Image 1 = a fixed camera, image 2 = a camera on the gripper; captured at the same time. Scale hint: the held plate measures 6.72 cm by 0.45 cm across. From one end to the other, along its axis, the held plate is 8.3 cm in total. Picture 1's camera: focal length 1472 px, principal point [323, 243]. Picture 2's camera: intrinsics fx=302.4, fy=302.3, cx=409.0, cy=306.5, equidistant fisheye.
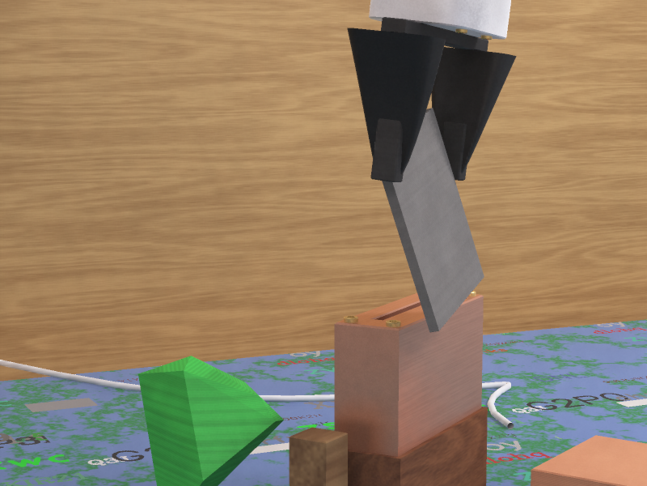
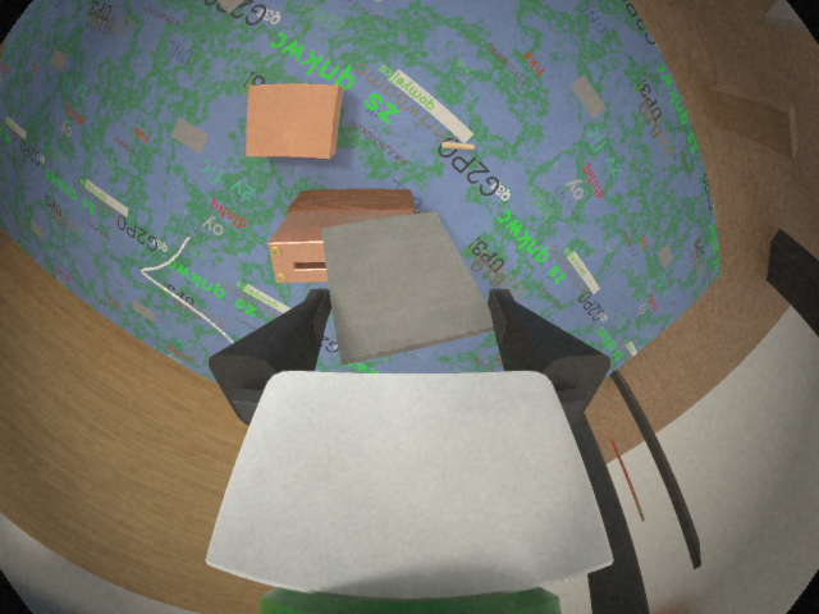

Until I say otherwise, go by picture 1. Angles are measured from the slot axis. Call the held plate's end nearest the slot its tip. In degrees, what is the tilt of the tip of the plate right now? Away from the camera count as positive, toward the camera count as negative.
+6°

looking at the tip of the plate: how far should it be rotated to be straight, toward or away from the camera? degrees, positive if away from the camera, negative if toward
-6°

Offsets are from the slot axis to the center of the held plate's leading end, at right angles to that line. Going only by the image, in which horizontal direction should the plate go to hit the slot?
Leftward

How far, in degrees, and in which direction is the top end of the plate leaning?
17° to the left

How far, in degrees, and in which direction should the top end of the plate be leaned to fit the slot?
17° to the right

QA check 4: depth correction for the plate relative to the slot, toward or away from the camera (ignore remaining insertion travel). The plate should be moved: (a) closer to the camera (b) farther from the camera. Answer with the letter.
b
